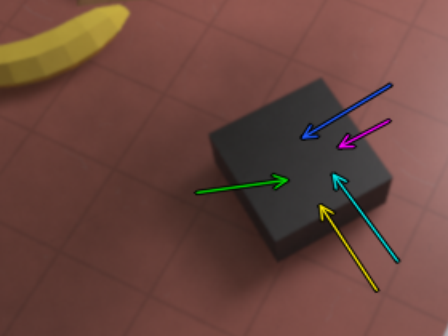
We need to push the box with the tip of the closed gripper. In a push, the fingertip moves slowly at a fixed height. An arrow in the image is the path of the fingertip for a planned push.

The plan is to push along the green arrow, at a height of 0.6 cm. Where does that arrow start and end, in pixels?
From (196, 192) to (286, 180)

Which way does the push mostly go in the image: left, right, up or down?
right

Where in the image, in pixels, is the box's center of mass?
(299, 169)

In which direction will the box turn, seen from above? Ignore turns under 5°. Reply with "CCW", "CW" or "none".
none
